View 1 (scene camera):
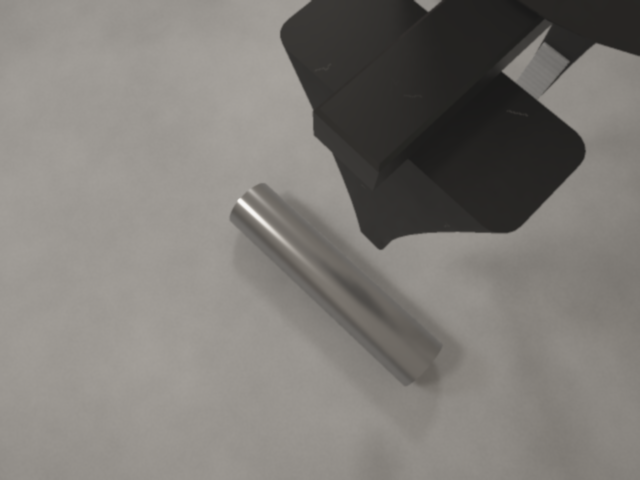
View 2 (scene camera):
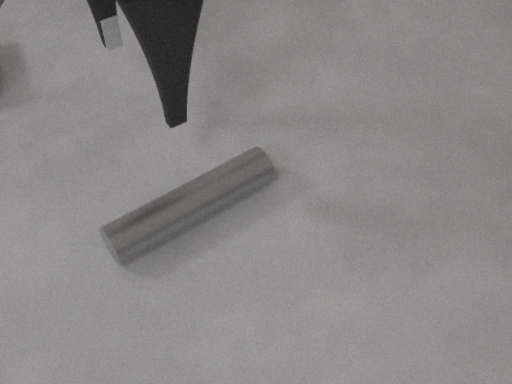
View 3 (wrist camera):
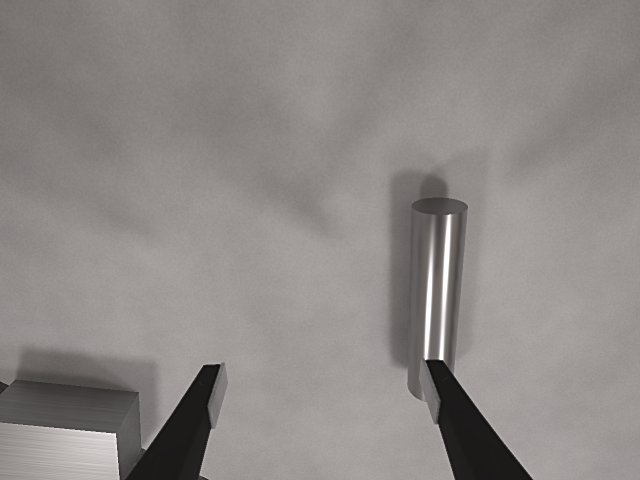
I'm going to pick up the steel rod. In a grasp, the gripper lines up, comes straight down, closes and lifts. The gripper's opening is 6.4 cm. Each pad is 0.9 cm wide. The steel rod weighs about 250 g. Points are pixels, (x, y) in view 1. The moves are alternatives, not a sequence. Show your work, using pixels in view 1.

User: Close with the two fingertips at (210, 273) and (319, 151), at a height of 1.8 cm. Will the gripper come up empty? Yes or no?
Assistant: Way in: clear.
The fingers overlap it by 0.4 cm from their tips.
They meet a corner or a slope.
That's too steep for friction to hold.
Answer: Yes

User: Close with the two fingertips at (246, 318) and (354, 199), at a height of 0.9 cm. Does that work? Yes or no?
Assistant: Way in: clear.
The fingers overlap it by 1.2 cm from their tips.
Width at the pads: 2.0 cm
Once gripped, the pads press on it head-on.
Weight: about 250 g
Center of mass: (331, 279), 1.5 cm horizontally from the middle of where it's gripped
The pads can hold that.
Answer: Yes
